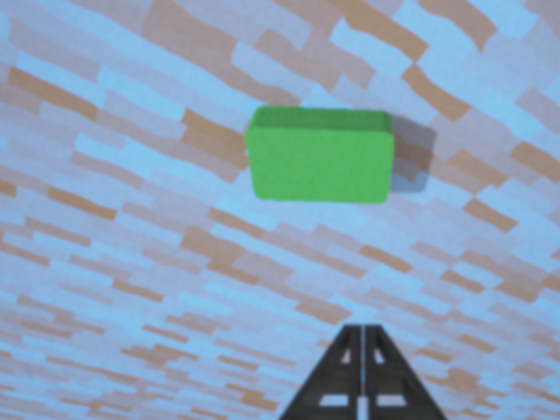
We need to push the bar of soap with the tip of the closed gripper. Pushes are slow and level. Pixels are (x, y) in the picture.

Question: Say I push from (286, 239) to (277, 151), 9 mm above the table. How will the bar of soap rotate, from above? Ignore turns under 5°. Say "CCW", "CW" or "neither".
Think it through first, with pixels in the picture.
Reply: In the picture, it goes mostly up.
The center of mass is at (322, 156).
The push's line passes left of the center of mass.
Pushing up, left of the center of mass, turns it clockwise.
Answer: CW
